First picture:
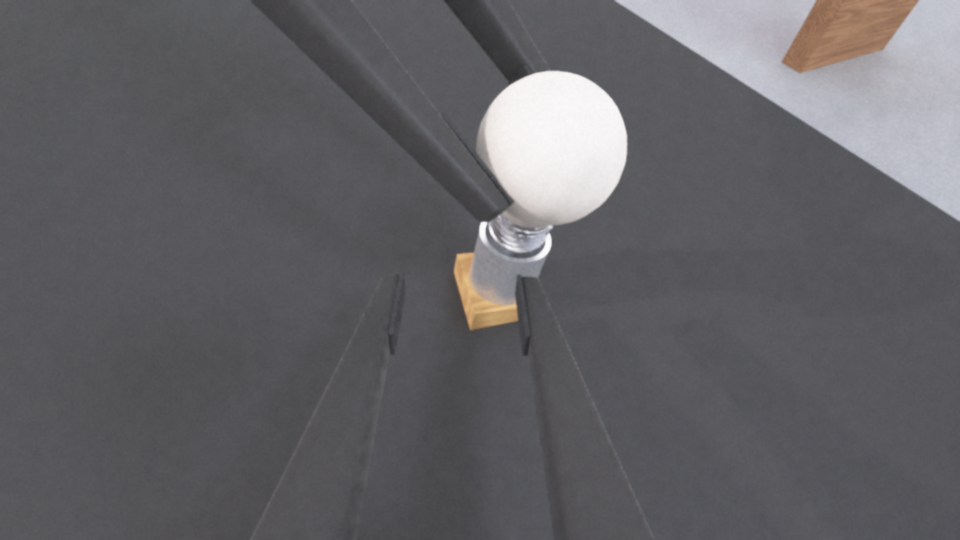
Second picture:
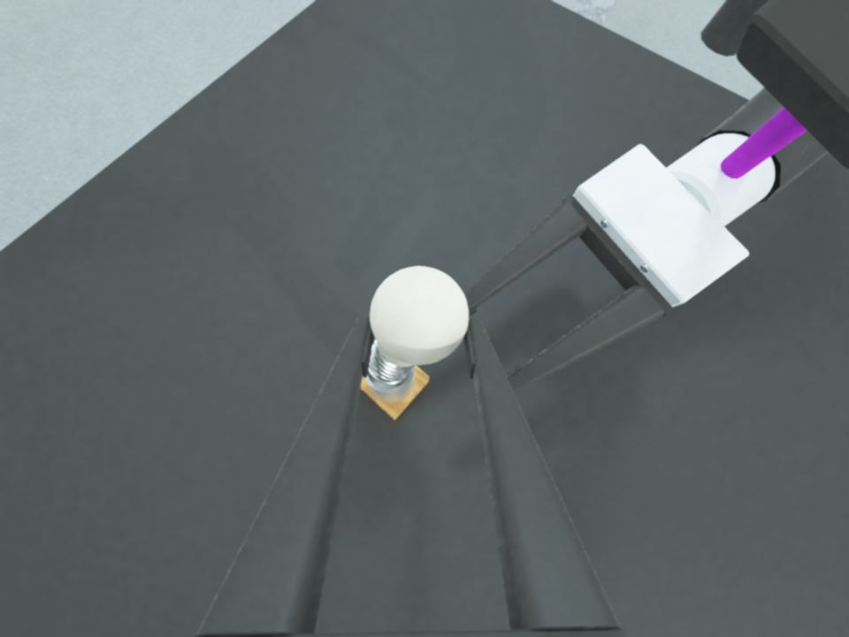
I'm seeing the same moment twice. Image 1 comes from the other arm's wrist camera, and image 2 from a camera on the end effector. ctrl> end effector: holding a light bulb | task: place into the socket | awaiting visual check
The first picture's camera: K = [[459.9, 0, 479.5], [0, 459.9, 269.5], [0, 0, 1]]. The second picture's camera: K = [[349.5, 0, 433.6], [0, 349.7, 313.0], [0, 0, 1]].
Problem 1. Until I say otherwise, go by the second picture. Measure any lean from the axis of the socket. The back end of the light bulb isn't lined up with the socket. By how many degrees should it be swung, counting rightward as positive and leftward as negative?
-21°
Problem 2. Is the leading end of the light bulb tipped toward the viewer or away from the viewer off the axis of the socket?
toward
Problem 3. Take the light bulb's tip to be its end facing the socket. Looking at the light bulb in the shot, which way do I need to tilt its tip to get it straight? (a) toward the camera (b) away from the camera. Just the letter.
b
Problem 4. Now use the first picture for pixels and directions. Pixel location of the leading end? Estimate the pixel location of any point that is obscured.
x=518, y=225
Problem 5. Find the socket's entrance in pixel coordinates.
x=515, y=235
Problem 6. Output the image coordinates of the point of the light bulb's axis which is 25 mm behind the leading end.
x=530, y=197
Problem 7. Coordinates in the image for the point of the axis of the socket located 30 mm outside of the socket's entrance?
x=533, y=179
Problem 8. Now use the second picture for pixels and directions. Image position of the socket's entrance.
x=388, y=366
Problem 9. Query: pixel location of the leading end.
x=387, y=364
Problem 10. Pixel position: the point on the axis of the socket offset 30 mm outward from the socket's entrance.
x=384, y=350
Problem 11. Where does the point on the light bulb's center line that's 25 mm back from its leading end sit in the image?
x=400, y=344
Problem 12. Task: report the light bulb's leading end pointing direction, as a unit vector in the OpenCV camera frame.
[-0.37, 0.53, 0.76]
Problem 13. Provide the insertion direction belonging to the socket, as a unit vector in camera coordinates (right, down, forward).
[-0.04, 0.42, 0.91]
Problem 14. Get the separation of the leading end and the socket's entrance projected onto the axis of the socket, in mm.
5.2 mm
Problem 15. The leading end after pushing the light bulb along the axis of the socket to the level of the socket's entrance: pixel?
x=388, y=367
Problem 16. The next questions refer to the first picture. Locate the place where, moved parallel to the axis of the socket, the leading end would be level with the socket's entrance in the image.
x=515, y=234
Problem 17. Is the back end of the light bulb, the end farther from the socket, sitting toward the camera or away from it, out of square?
Toward the camera
